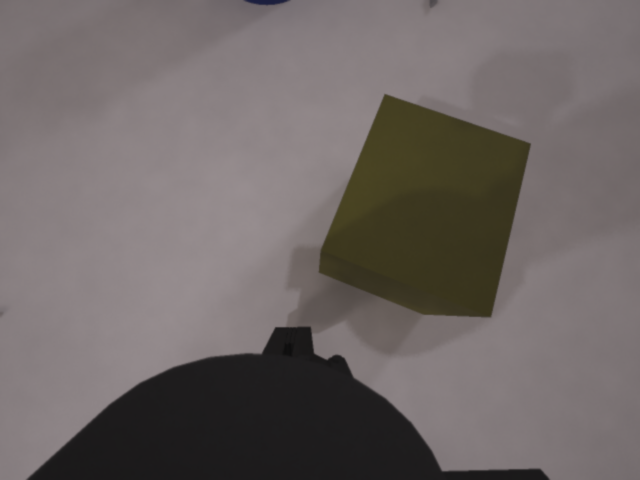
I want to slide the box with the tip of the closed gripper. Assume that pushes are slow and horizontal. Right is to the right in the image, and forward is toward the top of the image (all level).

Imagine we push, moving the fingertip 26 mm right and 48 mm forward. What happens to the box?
It slides, and turns clockwise by about 10° (seen from above).
